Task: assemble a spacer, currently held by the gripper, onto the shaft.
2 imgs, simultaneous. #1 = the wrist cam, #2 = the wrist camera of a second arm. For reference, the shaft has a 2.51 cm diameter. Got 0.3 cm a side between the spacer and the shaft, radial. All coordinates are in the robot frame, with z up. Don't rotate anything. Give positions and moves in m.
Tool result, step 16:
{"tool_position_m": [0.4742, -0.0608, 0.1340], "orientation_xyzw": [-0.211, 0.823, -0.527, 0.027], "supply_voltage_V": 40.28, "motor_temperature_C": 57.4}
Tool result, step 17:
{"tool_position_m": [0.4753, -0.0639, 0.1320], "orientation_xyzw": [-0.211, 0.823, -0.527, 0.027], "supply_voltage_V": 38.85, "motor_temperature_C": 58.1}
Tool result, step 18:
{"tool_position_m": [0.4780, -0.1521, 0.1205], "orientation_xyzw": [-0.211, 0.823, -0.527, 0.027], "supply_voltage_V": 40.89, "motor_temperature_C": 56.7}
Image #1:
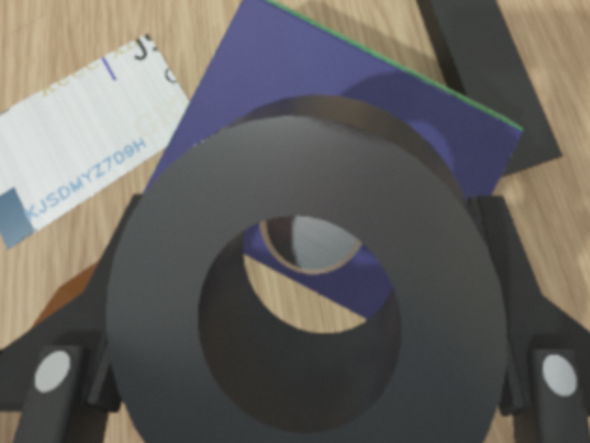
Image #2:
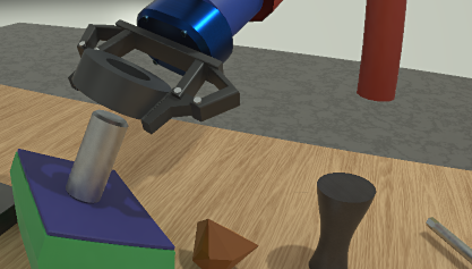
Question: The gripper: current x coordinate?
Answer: 0.4780

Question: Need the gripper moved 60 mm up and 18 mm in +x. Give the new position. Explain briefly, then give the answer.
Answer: Now at [0.4780, -0.1521, 0.1205]
Move by [0.0180, 0.0000, 0.0600]
x: 0.4780 + 0.0180 = 0.4960
y: -0.1521 + 0.0000 = -0.1521
z: 0.1205 + 0.0600 = 0.1805
So: [0.4960, -0.1521, 0.1805]

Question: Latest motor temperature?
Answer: 56.7 C
